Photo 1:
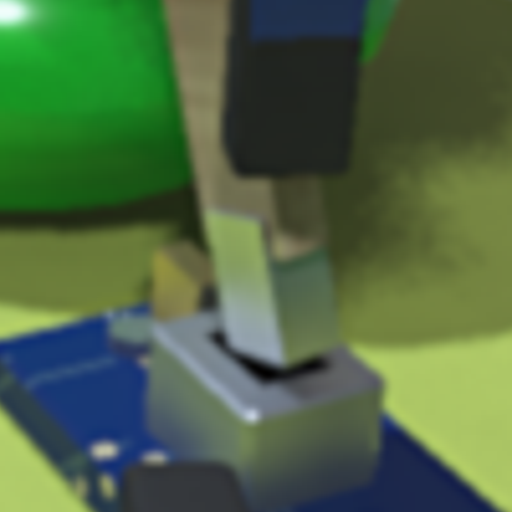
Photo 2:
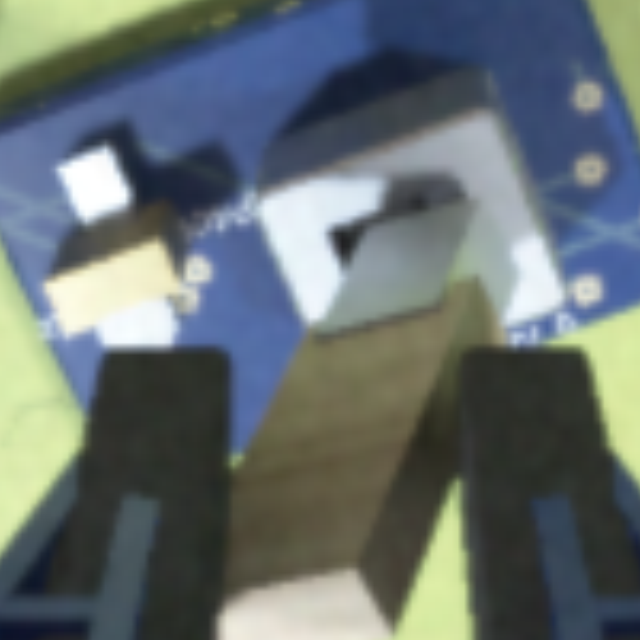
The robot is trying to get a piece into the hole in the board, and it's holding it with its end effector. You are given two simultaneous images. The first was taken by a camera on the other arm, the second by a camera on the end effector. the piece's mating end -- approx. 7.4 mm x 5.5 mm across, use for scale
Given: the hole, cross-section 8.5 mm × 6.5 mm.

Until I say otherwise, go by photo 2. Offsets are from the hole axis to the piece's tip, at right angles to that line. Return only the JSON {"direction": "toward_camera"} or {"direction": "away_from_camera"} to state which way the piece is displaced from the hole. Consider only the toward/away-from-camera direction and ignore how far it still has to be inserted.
{"direction": "toward_camera"}
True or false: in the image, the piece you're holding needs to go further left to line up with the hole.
True
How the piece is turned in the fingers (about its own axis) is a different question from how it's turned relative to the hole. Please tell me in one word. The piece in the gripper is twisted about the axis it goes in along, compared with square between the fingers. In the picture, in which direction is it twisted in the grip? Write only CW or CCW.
CCW
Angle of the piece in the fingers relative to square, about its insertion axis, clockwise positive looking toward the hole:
-26°
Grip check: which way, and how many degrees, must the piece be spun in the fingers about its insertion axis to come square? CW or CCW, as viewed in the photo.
CW 26°
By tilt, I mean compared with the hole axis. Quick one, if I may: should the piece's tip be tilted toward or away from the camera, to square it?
Away
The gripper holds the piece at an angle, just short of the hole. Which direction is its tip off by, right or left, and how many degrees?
Right, 16 degrees
